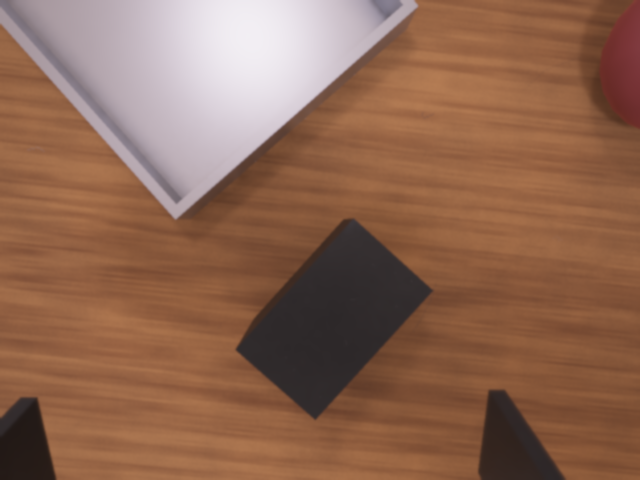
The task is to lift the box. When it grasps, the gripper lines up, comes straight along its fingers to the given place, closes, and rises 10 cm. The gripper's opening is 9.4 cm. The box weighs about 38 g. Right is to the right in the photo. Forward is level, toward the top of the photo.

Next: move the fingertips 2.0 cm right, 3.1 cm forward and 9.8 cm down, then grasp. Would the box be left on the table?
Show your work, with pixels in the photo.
Open fingertips: (228, 256) and (441, 254)
Their height above the table: 2.7 cm
Way in: clear.
The fingers overlap it by 3.1 cm from their tips.
Width at the pads: 6.3 cm
Once gripped, the pads press on it about 15° from head-on.
Weight: about 38 g
Center of mass: (331, 306)
The pads can hold that.
Answer: No.
